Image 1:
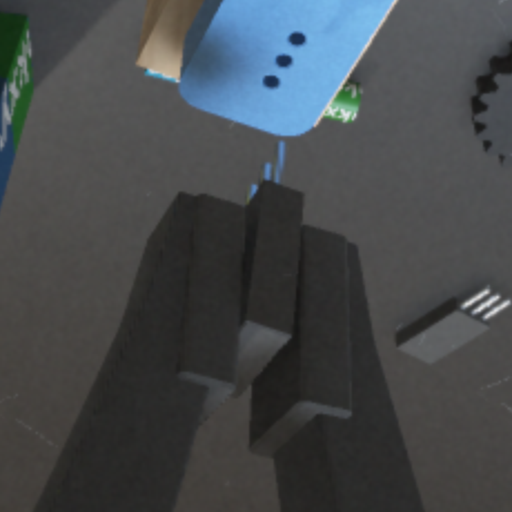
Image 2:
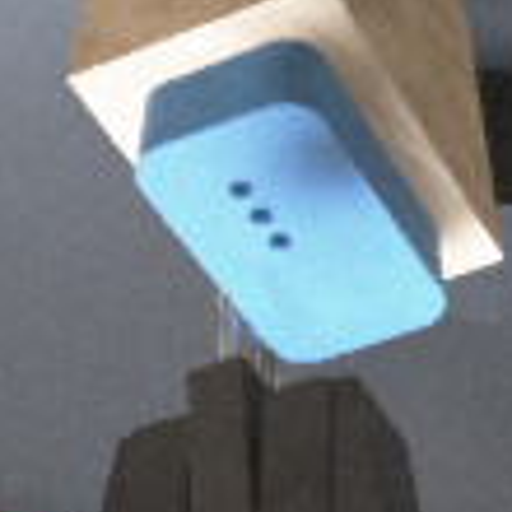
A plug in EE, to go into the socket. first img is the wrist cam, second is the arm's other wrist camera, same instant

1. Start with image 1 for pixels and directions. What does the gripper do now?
Swing the plug's rear end 4 degrees right and 2 degrees away from the camera, pivoting on its tip. Shift the plug 0.25 cm right and 0.36 cm toward the camera. Then guide it straight in.
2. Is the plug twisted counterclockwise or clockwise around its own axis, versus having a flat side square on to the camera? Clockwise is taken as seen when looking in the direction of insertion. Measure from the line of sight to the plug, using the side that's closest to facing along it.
Clockwise
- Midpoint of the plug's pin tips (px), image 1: (267, 168)
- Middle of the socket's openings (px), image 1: (283, 61)
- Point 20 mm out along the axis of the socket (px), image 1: (284, 144)
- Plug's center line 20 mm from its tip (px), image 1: (254, 263)
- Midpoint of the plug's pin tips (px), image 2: (245, 326)
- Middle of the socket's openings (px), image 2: (261, 217)
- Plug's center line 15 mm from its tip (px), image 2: (253, 432)
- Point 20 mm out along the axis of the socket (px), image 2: (257, 341)
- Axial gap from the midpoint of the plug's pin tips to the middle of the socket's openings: 2.15 cm
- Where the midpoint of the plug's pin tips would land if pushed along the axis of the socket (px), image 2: (250, 192)
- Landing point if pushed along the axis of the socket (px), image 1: (268, 78)
